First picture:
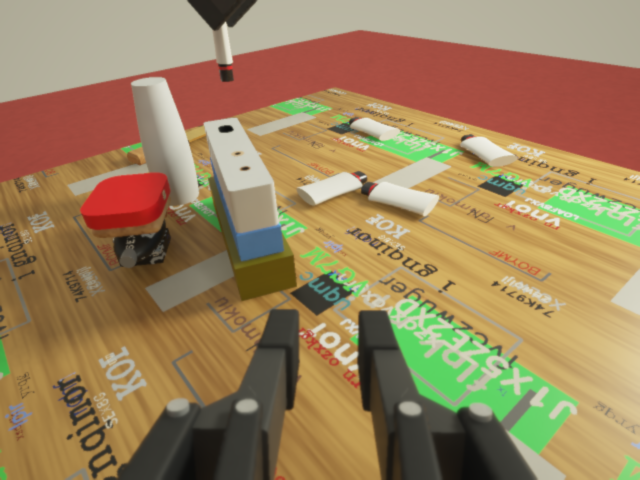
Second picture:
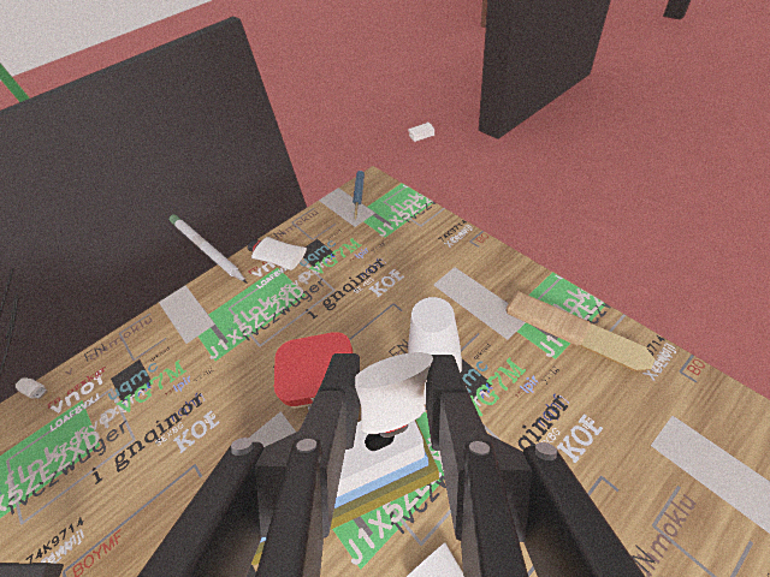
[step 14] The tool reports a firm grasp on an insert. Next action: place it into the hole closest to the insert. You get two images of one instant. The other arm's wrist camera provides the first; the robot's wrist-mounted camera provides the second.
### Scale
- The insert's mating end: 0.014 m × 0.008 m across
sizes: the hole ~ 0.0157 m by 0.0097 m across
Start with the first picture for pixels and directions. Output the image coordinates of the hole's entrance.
[225, 129]
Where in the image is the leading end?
[227, 80]
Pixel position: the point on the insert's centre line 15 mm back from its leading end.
[223, 55]
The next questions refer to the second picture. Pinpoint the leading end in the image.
[393, 426]
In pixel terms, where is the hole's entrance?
[379, 438]
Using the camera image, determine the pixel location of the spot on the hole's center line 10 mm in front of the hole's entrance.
[376, 432]
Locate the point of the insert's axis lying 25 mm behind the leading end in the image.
[393, 404]
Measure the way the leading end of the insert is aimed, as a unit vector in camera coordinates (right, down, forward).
[0.01, 0.62, 0.78]
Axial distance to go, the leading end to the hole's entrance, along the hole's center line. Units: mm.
28.4 mm
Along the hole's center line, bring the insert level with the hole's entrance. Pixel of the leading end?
[398, 445]
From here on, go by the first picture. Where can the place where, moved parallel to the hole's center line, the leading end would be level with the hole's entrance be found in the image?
[234, 123]
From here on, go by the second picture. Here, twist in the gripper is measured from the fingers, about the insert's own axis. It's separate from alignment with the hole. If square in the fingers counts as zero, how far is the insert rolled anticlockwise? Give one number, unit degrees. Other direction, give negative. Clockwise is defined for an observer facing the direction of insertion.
21
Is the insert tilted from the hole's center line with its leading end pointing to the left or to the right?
Left
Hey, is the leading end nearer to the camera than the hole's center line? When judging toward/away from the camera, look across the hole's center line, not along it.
Yes
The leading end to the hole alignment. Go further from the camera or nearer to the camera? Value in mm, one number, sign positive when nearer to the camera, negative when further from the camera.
-6.8
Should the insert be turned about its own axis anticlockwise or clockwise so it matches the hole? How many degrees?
Anticlockwise, 2°
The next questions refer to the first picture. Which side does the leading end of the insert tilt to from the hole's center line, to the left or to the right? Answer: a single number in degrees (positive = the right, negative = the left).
-1
